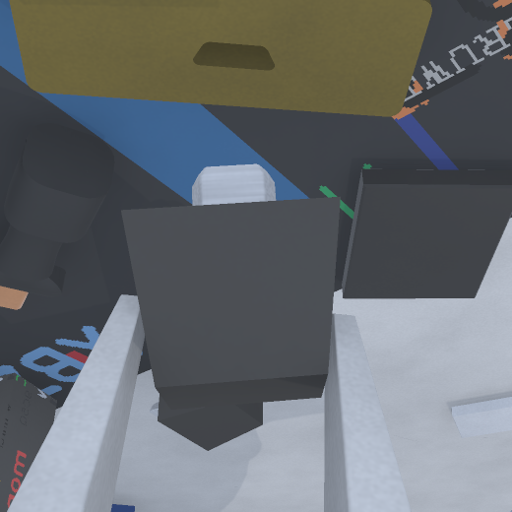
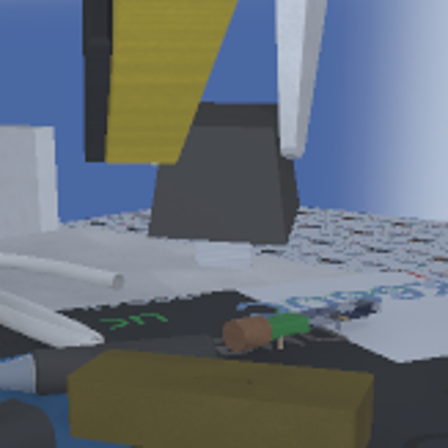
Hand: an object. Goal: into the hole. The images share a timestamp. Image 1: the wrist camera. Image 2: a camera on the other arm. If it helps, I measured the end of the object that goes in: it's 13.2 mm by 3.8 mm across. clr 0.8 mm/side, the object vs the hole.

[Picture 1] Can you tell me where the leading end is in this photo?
[232, 170]
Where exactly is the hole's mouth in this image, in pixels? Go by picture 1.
[234, 56]
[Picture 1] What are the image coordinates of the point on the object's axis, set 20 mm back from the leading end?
[238, 288]
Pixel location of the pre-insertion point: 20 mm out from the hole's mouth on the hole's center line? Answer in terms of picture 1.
[232, 135]
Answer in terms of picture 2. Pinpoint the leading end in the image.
[224, 265]
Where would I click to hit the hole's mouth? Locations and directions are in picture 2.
[223, 379]
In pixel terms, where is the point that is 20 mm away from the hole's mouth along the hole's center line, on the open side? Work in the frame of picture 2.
[224, 299]
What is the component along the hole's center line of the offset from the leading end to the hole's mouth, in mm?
28.1
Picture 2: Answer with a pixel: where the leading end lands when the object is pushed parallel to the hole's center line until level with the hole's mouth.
[224, 378]
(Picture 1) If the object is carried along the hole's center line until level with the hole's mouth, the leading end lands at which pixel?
[234, 54]
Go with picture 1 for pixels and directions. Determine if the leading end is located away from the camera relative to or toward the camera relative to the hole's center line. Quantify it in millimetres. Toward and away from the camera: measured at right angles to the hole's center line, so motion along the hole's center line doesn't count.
0.4 mm toward
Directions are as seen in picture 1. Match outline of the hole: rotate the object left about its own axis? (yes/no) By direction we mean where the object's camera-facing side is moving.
No
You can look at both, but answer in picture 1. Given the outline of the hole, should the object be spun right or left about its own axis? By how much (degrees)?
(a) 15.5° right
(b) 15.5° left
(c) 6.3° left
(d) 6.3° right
d
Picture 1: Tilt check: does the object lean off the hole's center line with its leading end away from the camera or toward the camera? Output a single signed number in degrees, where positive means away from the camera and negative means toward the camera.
-14.1
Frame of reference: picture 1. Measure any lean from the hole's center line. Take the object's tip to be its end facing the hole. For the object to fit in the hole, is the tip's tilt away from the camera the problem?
No
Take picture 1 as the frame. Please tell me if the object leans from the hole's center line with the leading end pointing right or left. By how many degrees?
3.9° left
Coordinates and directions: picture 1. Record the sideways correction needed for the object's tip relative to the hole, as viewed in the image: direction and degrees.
Right, 3.9°
